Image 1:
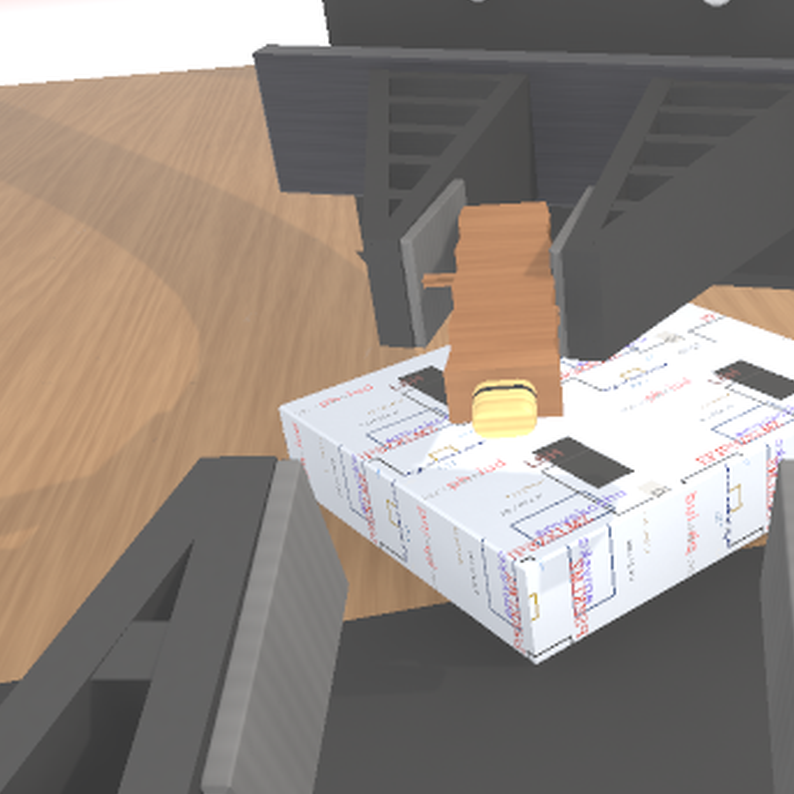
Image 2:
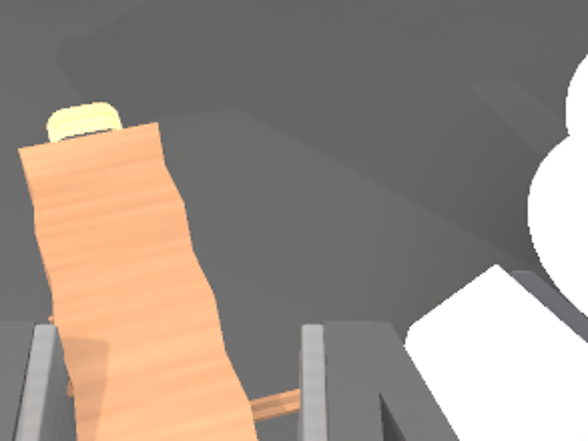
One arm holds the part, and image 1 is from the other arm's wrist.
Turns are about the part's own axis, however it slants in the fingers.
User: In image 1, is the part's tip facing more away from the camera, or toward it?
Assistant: Toward
